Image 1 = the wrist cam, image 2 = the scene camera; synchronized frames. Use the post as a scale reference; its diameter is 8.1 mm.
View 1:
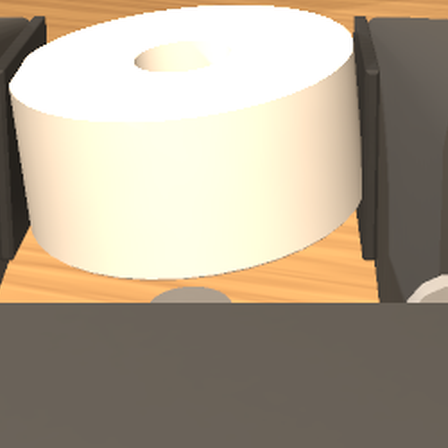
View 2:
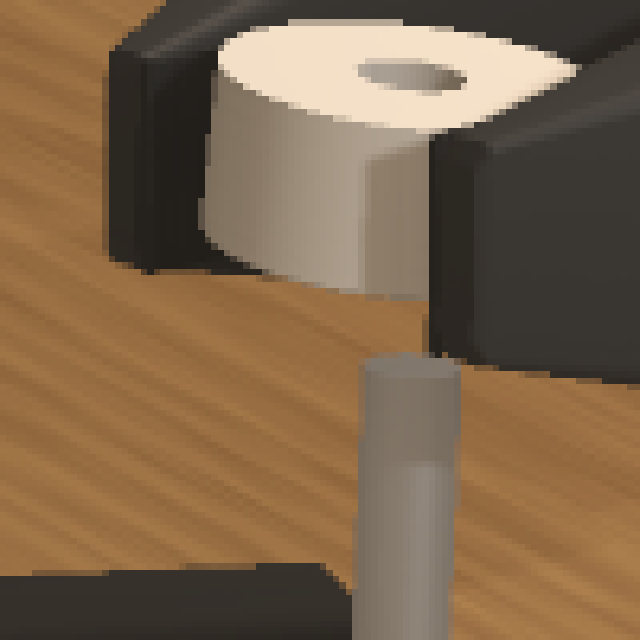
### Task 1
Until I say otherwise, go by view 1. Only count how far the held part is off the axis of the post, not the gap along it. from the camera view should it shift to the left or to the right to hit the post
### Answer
to the left

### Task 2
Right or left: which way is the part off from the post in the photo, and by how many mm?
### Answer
Right, 1.1 mm

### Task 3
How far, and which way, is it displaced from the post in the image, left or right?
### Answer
1.1 mm right

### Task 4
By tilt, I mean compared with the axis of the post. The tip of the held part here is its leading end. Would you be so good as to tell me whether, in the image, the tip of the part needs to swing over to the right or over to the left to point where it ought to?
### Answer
It needs to swing 5° over to the left.

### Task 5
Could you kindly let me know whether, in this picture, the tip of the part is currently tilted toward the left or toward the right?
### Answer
The tip is tilted toward the right.

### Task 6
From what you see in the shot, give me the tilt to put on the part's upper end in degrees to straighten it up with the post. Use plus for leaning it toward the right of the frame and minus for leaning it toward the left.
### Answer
5°

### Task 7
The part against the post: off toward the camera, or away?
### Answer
away
